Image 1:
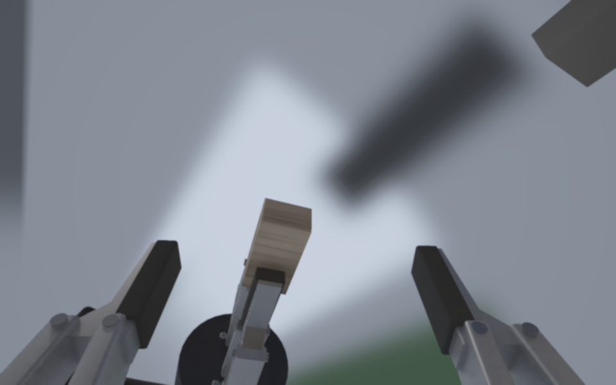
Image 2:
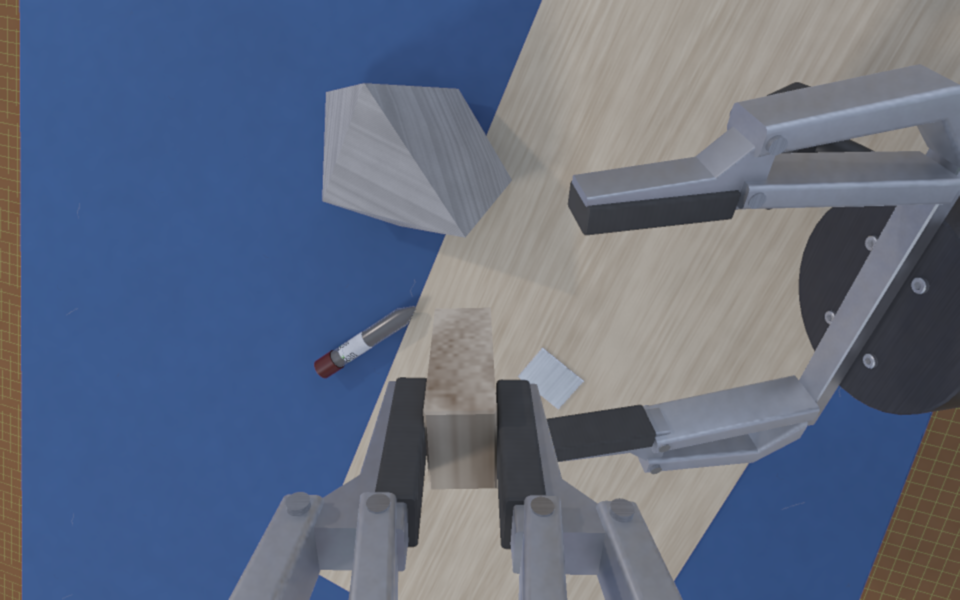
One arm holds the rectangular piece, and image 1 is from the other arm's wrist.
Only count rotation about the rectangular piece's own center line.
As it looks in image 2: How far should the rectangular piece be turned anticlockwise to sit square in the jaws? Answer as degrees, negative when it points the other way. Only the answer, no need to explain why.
-3
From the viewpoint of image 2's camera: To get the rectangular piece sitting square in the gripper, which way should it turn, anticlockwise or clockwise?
clockwise
